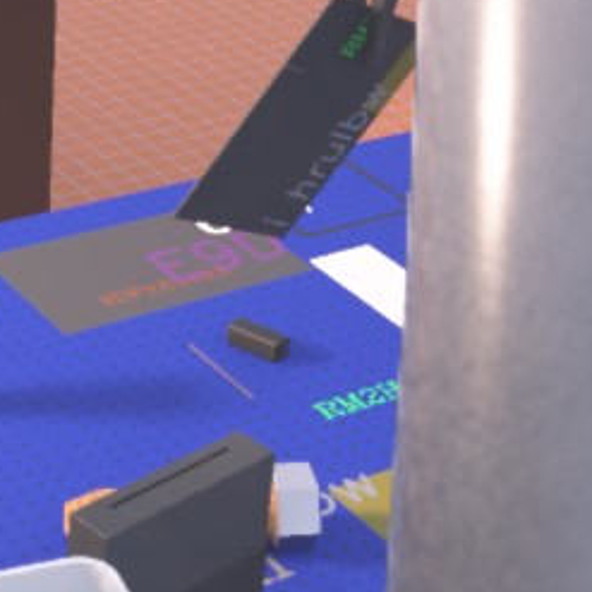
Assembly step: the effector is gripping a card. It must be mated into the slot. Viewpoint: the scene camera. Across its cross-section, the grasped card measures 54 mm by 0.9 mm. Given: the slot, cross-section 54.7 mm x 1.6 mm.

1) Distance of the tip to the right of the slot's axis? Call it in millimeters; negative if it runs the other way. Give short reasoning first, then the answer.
Tip at [228, 228], slot at [171, 476]
Gap along the axis ≈ 85.8 mm
Pushed straight in, it lands at [209, 452]
Its miss has a component of 35.7 px to the right
Scale that way ≈ 2.98 px/mm
Offset = 35.7 / 2.98 = 12.0 mm
Answer: 12.0

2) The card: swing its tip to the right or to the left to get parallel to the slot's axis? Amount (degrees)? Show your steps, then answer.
Tip at [228, 228]
50 mm back along its center line: [320, 106]
If it were straight, that would be at [241, 82]
The difference has a component of 80.9 px to the right
At about 3.27 px/mm, that's 80.9 / 3.27 = 24.7 mm
Its upper end leans asin(24.7 / 50) = 30° that way, so its tip points to the left
Answer: Right, 30°

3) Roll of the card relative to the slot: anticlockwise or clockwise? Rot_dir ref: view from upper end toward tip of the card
Clockwise

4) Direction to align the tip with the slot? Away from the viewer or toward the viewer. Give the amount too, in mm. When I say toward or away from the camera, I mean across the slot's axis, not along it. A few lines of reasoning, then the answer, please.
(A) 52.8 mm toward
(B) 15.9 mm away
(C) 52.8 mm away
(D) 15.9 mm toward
Tip at [228, 228], slot at [171, 476]
Gap along the axis ≈ 85.8 mm
Pushed straight in, it lands at [209, 452]
Its miss has a component of 26.7 px away from the viewer
Scale that way ≈ 1.68 px/mm
Offset = 26.7 / 1.68 = 15.9 mm
Answer: D
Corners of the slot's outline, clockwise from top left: [110, 504], [226, 447], [229, 449], [114, 507]
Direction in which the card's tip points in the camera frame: [-0.56, 0.73, 0.40]
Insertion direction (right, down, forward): [-0.07, 0.86, 0.50]
